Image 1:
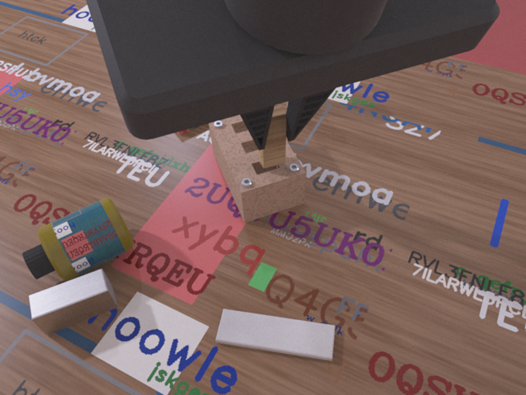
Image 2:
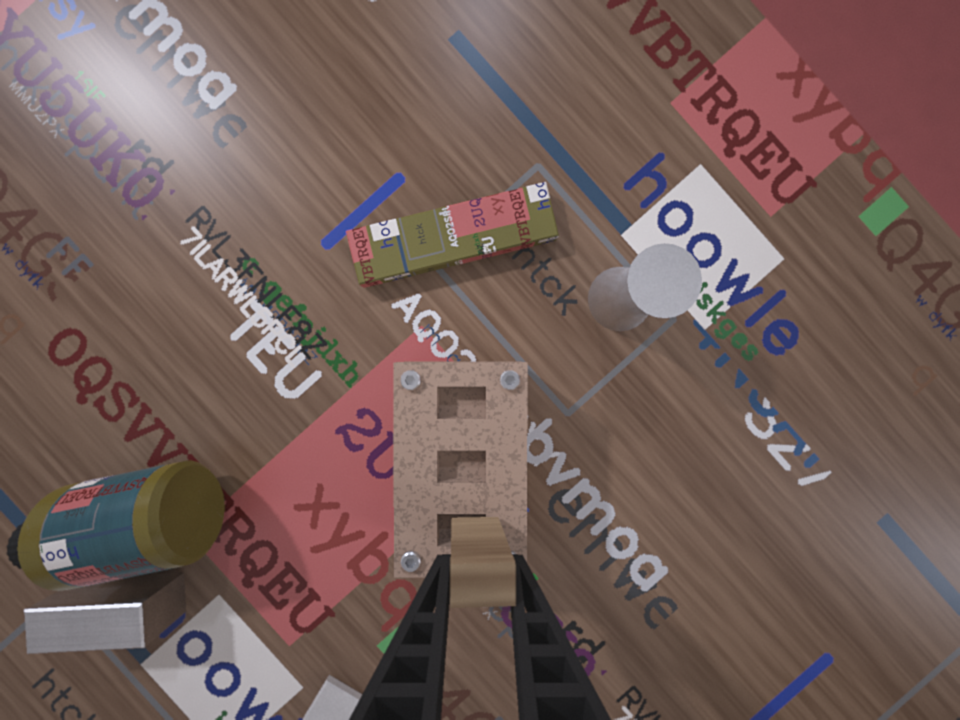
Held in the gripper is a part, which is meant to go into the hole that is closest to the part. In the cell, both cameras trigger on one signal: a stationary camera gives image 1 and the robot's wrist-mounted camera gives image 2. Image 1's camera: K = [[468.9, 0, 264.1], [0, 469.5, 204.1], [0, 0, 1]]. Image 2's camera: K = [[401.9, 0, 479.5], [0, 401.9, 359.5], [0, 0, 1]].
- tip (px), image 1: [271, 161]
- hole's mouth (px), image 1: [265, 165]
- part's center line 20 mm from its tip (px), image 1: [271, 134]
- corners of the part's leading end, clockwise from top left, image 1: [258, 159], [279, 154], [285, 162], [263, 168]
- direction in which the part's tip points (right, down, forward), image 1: [0.02, 0.72, 0.69]
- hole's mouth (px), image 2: [461, 530]
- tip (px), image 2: [475, 532]
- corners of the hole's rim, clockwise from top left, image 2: [437, 514], [486, 514], [486, 546], [437, 546]
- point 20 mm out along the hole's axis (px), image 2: [458, 562]
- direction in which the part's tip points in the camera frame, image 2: [-0.06, 0.10, 0.99]
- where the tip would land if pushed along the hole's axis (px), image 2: [475, 529]
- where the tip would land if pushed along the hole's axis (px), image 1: [271, 163]
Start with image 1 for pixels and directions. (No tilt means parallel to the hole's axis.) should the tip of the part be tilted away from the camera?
yes
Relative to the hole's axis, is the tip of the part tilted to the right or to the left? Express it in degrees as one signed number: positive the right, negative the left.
-1.2
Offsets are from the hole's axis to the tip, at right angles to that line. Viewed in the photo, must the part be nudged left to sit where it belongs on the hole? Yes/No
Yes
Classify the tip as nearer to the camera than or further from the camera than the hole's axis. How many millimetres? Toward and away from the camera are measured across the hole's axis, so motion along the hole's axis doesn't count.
further, 1.6 mm
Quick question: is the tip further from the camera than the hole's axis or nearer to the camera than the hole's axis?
further
